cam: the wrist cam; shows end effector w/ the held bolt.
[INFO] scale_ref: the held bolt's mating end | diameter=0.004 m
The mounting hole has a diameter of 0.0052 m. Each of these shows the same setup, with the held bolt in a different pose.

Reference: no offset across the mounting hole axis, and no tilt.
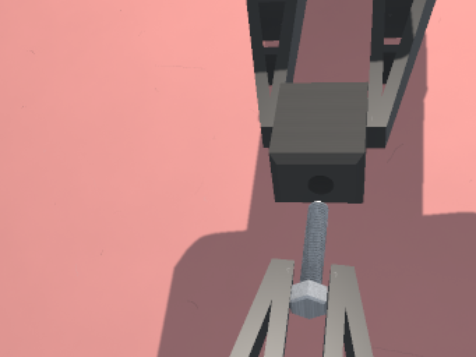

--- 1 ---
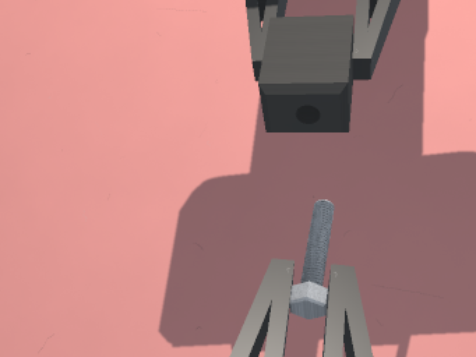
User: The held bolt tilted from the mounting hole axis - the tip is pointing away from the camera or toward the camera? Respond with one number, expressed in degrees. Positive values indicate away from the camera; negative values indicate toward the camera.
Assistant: 1

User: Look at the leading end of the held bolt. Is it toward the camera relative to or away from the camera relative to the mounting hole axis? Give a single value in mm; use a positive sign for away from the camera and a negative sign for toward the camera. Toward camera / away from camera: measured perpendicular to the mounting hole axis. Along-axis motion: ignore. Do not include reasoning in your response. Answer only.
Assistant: -0.1

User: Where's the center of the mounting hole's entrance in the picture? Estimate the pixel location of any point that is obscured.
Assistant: (307, 114)

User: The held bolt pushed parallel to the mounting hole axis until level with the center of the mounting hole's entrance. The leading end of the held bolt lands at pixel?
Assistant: (332, 116)

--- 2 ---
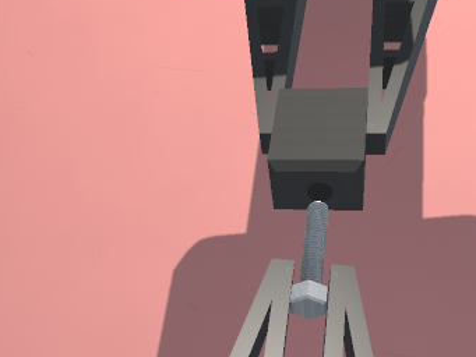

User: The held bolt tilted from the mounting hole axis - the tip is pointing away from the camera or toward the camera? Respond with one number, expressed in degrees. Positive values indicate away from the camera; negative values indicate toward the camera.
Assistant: 0

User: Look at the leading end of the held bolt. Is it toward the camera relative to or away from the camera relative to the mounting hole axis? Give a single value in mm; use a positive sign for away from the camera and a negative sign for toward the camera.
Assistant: 0.1

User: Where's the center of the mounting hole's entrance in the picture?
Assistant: (319, 192)

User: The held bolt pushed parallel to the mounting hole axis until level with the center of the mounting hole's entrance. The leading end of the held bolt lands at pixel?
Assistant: (319, 192)

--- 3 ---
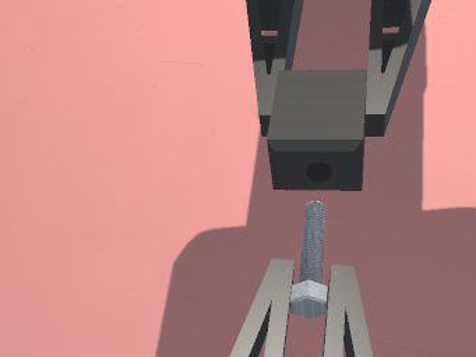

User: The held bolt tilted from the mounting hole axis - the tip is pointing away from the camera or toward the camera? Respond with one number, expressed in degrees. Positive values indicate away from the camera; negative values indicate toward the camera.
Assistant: 0

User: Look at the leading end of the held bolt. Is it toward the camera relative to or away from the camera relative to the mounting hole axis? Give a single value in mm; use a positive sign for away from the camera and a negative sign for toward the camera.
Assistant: 1.8

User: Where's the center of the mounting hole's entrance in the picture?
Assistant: (319, 172)

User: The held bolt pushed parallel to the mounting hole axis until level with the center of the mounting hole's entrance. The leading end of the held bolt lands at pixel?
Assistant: (318, 179)

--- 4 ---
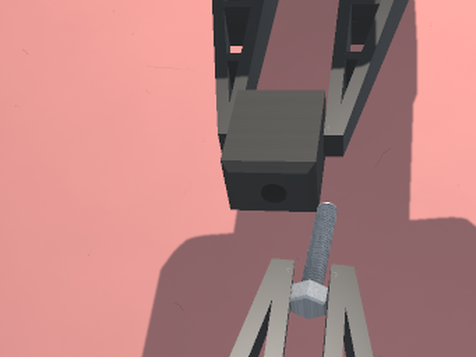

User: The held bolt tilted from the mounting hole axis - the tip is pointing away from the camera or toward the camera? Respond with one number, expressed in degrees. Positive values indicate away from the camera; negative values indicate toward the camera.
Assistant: 0

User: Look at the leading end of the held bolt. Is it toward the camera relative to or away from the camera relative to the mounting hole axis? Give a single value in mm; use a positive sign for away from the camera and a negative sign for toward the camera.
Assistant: -0.8

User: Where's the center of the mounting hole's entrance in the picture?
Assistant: (273, 193)

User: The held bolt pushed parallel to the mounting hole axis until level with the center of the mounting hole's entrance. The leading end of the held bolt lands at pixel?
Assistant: (328, 198)
